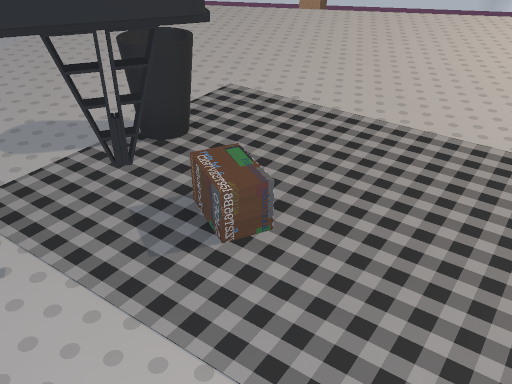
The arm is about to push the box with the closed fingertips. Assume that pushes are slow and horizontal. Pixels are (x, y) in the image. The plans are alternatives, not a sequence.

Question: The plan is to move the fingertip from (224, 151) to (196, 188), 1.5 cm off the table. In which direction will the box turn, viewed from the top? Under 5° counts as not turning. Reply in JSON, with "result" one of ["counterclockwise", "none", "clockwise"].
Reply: {"result": "counterclockwise"}

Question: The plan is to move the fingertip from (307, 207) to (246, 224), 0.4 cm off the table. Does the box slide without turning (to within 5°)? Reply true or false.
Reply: false

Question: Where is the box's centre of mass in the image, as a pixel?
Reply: (230, 190)

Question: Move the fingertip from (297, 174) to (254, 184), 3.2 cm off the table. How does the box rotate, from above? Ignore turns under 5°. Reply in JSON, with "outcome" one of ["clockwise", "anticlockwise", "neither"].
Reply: {"outcome": "clockwise"}

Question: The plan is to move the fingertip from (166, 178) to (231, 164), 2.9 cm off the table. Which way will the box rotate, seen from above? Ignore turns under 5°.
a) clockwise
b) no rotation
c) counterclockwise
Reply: a

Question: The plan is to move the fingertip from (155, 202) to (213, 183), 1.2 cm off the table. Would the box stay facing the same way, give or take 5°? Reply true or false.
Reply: false

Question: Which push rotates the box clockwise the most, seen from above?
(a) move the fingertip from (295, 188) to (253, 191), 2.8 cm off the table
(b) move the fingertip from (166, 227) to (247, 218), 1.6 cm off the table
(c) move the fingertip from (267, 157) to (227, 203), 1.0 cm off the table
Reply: (a)
